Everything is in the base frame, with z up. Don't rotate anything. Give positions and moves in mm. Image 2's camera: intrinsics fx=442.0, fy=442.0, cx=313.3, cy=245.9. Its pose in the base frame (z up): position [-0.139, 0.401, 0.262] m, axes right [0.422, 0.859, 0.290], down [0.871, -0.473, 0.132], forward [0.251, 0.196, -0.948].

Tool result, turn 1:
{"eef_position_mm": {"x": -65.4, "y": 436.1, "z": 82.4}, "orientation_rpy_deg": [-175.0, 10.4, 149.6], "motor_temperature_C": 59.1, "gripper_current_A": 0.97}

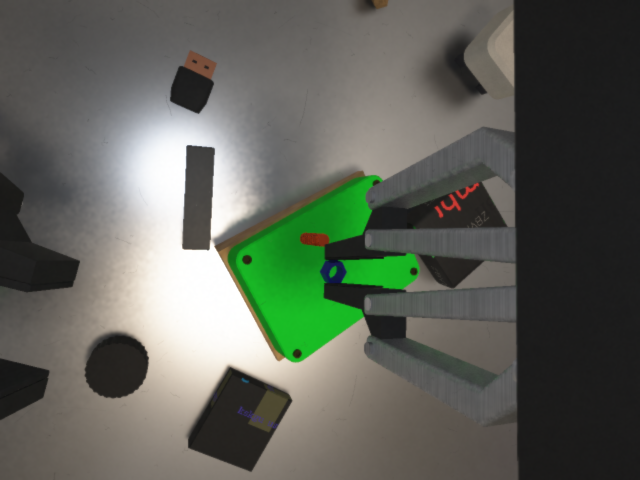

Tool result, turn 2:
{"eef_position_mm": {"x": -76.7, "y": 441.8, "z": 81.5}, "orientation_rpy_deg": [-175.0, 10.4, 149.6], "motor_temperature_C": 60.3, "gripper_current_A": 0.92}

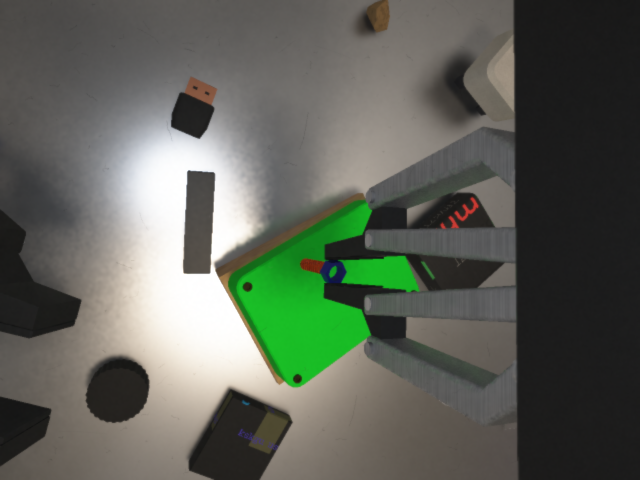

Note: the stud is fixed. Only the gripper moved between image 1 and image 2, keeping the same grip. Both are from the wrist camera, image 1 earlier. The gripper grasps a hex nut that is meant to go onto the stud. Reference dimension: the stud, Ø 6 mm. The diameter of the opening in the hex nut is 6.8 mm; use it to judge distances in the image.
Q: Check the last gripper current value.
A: 0.92 A

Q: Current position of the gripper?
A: {"x": -76.7, "y": 441.8, "z": 81.5}

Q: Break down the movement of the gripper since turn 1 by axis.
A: {"x": -11.3, "y": 5.7, "z": -0.9}

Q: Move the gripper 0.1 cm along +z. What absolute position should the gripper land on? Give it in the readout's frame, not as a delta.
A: {"x": -76.7, "y": 441.8, "z": 82.5}

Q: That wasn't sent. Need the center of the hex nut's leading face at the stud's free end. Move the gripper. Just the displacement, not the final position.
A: {"x": -0.3, "y": -0.8, "z": -5.8}
